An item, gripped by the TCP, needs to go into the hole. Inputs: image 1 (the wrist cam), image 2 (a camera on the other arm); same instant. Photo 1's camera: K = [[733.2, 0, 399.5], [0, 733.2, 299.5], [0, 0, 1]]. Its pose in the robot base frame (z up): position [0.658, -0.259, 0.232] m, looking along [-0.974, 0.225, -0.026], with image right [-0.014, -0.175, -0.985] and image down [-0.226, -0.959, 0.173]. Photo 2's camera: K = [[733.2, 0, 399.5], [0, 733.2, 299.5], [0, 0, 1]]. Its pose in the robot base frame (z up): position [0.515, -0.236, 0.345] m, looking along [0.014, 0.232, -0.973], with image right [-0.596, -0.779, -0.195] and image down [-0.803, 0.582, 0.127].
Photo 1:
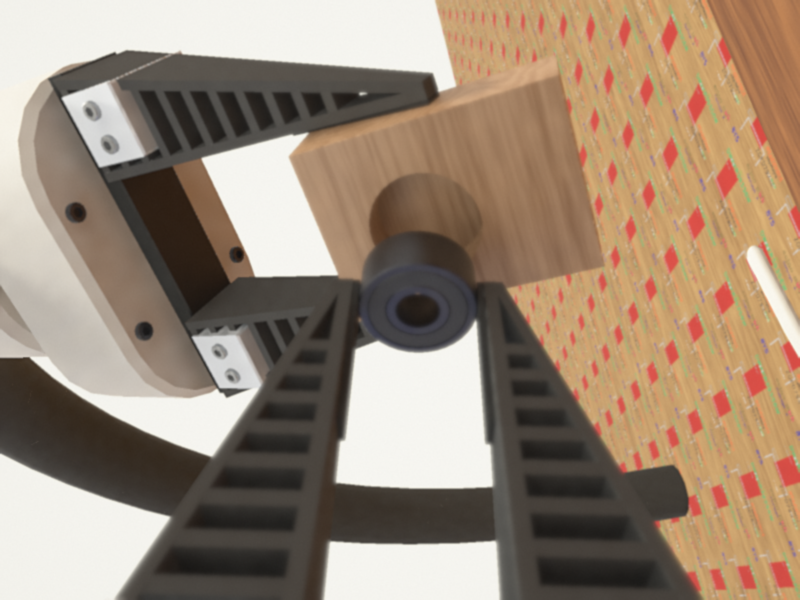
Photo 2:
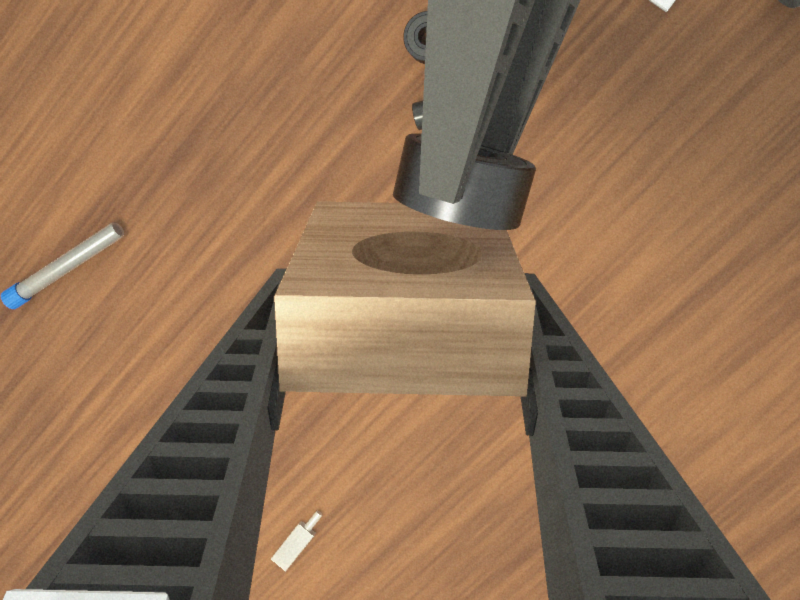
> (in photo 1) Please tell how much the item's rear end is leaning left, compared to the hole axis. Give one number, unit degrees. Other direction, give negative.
-9
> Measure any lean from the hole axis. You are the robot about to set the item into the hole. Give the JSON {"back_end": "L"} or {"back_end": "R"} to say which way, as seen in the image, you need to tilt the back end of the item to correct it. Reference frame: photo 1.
{"back_end": "L"}
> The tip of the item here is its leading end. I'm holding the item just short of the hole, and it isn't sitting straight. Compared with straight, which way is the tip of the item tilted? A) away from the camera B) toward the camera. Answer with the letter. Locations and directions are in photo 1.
B
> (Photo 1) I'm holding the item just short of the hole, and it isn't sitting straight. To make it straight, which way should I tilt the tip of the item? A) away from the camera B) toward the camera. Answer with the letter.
A
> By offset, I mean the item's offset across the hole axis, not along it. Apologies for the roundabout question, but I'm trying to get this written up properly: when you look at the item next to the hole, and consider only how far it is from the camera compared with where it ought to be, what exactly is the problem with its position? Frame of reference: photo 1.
It's too far from the camera
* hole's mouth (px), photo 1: (425, 227)
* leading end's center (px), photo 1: (418, 277)
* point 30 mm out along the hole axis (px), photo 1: (402, 304)
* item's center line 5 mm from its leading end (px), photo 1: (418, 294)
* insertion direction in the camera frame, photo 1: [0.15, -0.49, 0.86]
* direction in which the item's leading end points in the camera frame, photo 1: [0.03, -0.64, 0.77]
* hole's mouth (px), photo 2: (416, 251)
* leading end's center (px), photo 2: (456, 208)
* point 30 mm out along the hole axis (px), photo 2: (421, 68)
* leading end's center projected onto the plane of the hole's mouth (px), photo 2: (454, 256)
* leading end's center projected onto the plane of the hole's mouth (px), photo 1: (423, 258)
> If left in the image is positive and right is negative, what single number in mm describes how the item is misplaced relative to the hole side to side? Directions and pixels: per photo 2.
-6 mm
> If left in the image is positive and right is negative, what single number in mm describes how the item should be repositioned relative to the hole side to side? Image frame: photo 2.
+6 mm
